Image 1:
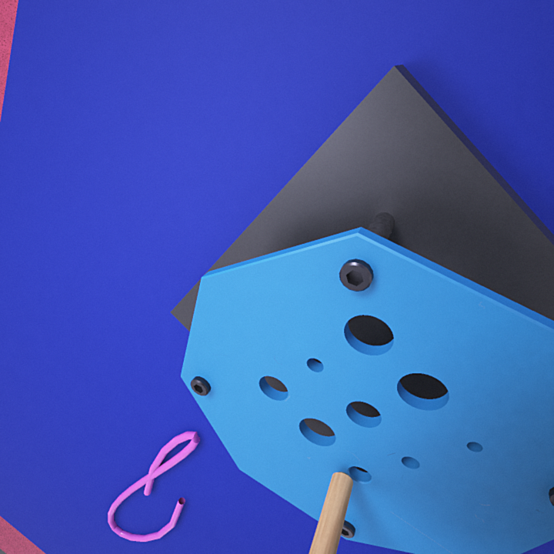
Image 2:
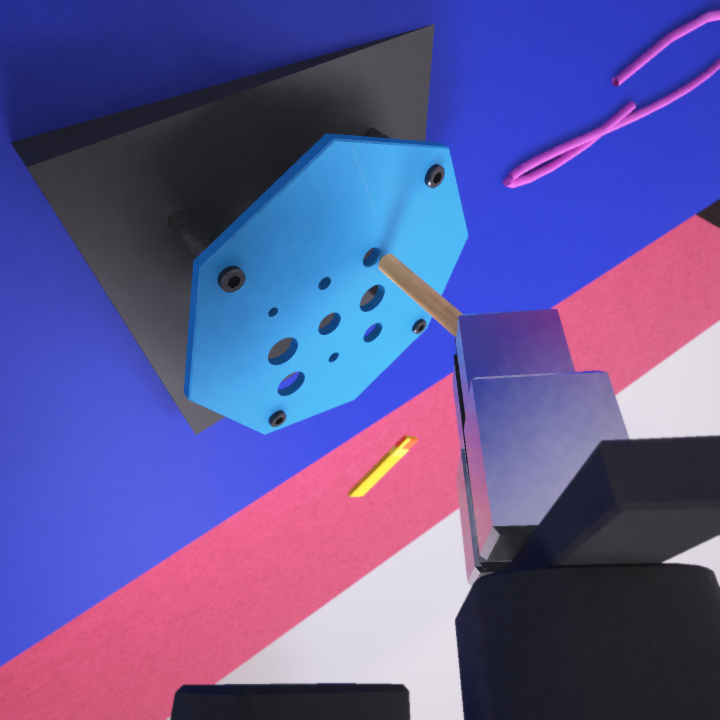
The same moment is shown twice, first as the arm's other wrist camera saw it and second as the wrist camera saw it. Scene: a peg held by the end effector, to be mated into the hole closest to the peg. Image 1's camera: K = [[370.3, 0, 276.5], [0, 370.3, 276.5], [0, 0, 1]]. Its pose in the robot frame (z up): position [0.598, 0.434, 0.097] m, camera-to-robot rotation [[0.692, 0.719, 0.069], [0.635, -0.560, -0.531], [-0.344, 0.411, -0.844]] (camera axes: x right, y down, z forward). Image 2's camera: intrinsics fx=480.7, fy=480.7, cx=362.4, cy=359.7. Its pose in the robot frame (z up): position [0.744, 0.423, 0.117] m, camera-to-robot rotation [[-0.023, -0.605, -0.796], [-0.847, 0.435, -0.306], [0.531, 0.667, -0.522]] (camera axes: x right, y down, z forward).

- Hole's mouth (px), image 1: (359, 475)
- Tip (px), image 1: (343, 476)
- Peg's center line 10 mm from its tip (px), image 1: (333, 514)
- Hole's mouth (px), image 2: (371, 257)
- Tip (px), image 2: (384, 260)
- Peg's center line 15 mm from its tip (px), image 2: (419, 290)
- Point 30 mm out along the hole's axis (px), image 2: (449, 320)
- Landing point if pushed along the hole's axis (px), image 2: (381, 258)
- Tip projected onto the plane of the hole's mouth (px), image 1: (344, 472)
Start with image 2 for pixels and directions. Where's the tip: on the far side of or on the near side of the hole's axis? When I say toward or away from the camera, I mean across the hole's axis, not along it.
Far side
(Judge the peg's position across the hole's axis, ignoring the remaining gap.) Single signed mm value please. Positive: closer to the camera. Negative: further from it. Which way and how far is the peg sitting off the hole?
-3.7
